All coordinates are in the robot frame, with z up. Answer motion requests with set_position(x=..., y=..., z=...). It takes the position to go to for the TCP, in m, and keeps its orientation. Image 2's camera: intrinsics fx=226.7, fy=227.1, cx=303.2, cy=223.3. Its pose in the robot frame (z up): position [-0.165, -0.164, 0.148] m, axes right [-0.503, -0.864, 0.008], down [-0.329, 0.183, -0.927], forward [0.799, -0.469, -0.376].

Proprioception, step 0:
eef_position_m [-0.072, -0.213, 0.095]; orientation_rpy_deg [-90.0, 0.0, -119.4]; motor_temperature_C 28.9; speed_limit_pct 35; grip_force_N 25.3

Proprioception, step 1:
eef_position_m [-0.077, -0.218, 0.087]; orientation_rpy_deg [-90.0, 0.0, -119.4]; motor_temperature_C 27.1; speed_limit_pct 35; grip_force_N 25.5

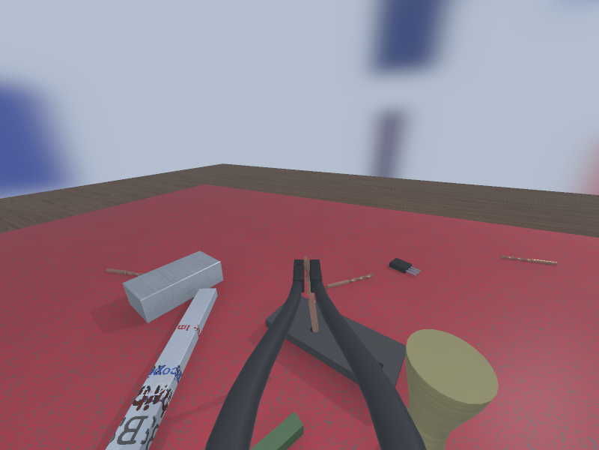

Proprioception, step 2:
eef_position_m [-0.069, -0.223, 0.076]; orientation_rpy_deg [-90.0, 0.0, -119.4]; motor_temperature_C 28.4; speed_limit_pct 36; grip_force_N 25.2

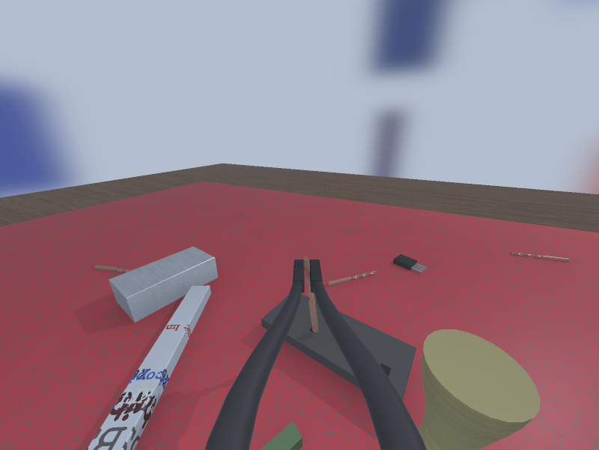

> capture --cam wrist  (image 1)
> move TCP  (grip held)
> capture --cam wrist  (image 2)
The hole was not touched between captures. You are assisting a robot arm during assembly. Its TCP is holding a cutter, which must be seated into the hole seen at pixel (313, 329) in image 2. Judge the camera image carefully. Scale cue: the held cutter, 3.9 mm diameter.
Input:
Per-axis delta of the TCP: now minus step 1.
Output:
[0.008, -0.005, -0.011]

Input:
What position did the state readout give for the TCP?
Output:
[-0.069, -0.223, 0.076]
